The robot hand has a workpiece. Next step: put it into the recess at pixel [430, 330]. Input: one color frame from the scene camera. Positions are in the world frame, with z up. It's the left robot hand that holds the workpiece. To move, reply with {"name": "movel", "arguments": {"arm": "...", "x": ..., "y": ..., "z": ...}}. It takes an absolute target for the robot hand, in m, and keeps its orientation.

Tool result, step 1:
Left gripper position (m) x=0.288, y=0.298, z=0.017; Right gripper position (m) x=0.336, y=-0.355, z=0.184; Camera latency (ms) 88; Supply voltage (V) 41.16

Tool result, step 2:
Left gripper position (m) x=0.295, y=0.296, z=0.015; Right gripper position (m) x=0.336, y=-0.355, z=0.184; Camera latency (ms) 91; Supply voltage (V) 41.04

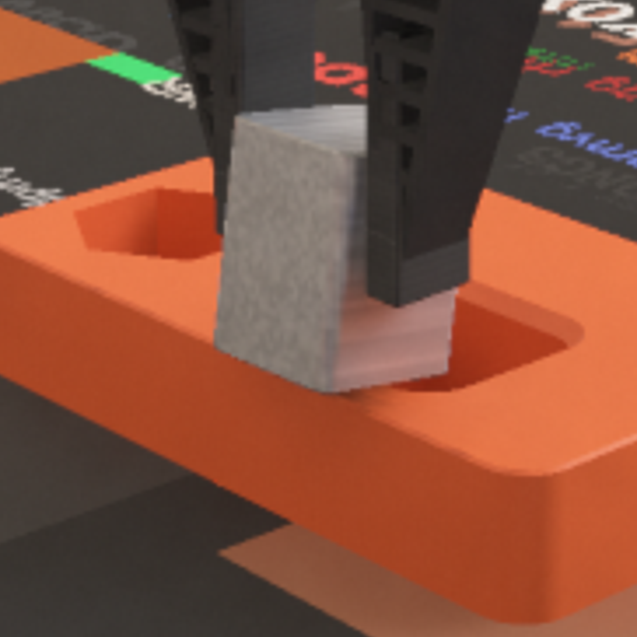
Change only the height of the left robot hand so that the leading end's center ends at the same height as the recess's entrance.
{"name": "movel", "arguments": {"arm": "left", "x": 0.295, "y": 0.296, "z": 0.013}}
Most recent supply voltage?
41.04 V
